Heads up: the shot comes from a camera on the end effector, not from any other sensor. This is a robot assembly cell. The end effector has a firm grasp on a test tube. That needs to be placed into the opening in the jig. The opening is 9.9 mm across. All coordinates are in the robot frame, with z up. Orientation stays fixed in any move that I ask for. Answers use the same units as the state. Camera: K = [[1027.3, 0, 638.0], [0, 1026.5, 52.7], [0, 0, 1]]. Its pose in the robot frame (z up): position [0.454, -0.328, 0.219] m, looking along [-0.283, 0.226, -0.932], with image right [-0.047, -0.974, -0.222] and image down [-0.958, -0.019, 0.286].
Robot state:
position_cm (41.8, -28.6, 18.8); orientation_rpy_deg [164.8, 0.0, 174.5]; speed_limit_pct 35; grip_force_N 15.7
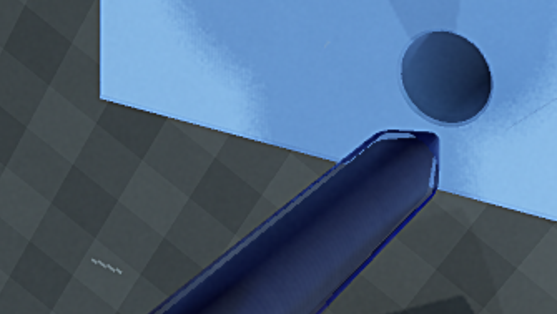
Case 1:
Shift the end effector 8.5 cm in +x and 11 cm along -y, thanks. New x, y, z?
(50.3, -39.6, 18.8)

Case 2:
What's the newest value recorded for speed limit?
35%

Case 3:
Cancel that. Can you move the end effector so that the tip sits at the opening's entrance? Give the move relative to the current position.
(0.5, 0.0, -0.5)
